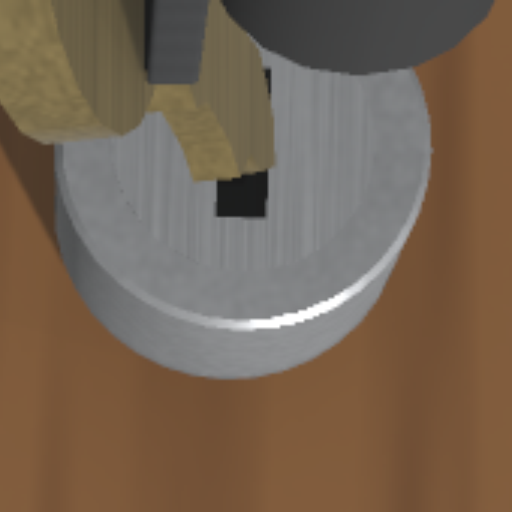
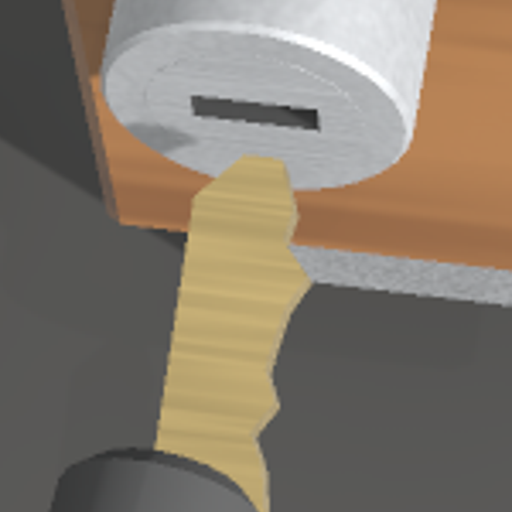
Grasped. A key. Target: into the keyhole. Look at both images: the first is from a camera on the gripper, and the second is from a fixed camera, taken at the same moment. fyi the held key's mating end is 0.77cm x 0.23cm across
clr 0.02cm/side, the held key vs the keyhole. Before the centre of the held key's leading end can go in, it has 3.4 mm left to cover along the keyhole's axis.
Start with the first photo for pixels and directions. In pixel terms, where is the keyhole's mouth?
(243, 142)

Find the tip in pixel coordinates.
(252, 146)

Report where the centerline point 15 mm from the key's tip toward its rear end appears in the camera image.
(171, 46)

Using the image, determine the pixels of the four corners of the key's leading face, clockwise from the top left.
(229, 126), (274, 122), (274, 166), (230, 170)

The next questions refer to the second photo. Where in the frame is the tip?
(265, 160)

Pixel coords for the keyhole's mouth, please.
(255, 112)

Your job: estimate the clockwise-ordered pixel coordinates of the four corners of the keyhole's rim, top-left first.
(189, 94), (317, 109), (320, 130), (193, 115)

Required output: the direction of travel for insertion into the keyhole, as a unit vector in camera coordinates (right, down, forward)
[0.14, -0.91, 0.39]

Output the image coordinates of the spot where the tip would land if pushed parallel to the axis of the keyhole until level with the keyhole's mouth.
(274, 112)

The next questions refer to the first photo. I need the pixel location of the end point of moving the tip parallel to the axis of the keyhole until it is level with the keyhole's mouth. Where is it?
(247, 165)

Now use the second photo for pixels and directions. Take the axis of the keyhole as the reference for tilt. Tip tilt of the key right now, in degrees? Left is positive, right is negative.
+2°

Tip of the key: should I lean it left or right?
Right.

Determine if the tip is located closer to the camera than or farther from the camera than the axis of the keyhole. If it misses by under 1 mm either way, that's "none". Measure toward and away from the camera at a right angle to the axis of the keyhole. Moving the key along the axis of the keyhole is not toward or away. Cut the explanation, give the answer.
none

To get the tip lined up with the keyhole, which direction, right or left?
left

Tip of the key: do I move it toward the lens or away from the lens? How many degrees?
Away from the lens, 18°

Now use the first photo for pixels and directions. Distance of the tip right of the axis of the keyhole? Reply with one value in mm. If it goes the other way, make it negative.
0.5
